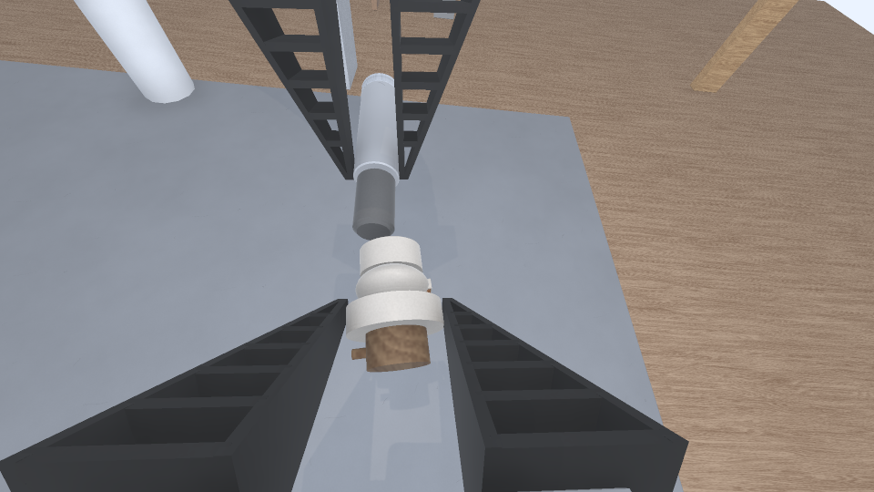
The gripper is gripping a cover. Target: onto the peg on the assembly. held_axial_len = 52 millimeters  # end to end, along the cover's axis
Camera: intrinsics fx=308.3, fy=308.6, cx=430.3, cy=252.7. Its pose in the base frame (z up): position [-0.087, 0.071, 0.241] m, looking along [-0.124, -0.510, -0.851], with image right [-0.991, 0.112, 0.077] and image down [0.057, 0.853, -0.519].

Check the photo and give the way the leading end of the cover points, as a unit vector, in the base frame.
[0.02, -1.00, 0.09]
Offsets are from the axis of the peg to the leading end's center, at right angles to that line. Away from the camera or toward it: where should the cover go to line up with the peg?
Toward it
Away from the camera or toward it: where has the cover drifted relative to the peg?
Away from it
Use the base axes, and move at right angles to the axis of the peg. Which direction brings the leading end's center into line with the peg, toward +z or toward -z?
+z
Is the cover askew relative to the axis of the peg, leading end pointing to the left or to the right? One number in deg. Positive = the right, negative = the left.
-5
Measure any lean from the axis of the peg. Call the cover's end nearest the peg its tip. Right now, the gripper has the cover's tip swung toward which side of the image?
Left
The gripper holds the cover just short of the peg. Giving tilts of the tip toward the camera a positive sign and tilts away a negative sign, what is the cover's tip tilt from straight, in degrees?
+2°
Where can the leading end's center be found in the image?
(390, 250)
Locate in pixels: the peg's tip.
(373, 232)
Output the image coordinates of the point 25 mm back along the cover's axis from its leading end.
(394, 301)
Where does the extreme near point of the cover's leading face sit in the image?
(391, 235)
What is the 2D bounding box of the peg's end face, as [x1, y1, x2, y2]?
[356, 223, 390, 240]
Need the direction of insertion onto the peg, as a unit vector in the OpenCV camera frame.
[-0.04, -0.88, 0.47]
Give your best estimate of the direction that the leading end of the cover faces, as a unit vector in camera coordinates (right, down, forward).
[-0.12, -0.90, 0.43]
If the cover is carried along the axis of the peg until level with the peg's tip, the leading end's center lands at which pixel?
(390, 240)
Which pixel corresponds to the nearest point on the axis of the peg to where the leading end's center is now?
(373, 242)
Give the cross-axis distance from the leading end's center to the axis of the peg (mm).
10.2
